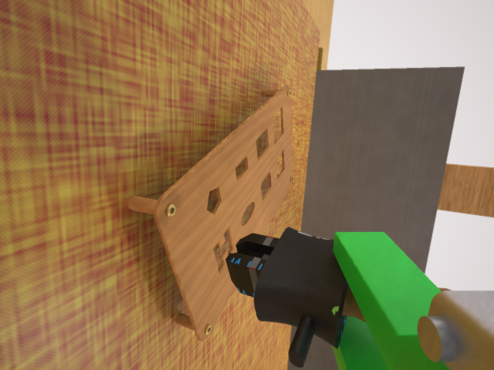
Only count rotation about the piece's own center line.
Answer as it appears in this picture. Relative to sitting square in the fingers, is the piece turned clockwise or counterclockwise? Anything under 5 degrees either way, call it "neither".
Counterclockwise
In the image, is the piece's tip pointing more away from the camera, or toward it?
Away
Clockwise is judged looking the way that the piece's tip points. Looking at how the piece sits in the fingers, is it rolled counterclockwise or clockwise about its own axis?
Counterclockwise
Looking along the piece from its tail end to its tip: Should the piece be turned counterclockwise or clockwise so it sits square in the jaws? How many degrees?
Clockwise, 13.6 degrees
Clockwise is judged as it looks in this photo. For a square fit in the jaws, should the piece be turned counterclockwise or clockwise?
Clockwise
